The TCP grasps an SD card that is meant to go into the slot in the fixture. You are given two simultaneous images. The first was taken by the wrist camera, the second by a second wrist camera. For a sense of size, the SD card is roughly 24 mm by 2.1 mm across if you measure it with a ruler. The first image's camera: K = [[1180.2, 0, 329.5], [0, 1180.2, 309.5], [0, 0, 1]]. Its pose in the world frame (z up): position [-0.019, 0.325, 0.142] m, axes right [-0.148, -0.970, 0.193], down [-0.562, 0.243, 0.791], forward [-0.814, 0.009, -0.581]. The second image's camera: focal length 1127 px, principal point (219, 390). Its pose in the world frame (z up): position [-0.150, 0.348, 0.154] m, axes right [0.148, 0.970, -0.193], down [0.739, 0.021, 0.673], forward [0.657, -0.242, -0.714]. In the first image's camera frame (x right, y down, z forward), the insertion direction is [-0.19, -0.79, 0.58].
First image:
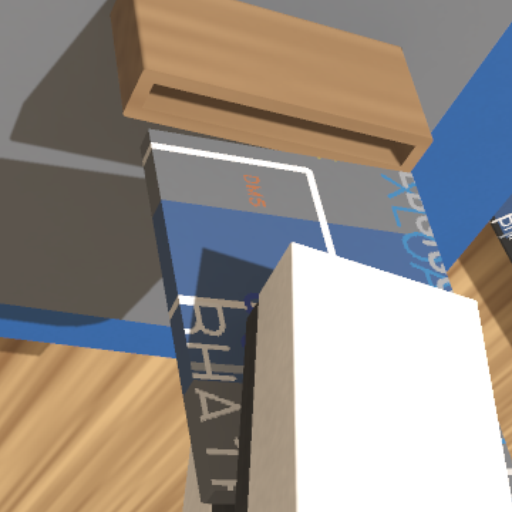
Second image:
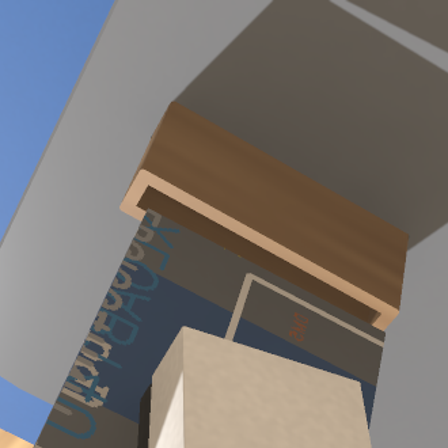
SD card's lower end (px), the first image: (282, 159)
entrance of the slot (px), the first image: (285, 127)
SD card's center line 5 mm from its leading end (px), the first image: (293, 203)
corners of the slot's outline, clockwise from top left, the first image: (153, 83), (415, 146), (400, 166), (141, 108)
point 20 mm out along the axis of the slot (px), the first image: (331, 316)
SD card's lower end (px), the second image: (264, 278)
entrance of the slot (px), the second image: (260, 260)
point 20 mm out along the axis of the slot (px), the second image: (218, 410)
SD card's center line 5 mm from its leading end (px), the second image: (253, 312)
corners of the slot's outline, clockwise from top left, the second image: (148, 184), (381, 313), (366, 331), (136, 206)
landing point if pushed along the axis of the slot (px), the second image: (269, 257)
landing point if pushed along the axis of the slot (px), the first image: (275, 133)
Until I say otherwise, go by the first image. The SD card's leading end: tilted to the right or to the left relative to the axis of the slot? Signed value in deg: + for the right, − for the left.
-1
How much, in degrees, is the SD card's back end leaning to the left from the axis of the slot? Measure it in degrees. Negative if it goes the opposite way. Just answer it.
-1
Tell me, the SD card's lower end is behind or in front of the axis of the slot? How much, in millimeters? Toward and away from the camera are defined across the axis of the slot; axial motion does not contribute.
0 mm
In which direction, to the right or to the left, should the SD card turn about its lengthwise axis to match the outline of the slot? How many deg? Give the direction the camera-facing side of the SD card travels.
right, 2 deg
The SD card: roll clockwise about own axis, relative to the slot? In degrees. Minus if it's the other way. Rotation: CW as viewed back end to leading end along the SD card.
-2
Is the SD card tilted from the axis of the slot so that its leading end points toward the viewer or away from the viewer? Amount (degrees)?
toward, 1 deg
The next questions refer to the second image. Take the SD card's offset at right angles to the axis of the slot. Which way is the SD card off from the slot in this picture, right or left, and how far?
Right, 1 mm
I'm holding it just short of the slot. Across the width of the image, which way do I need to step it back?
To the left.
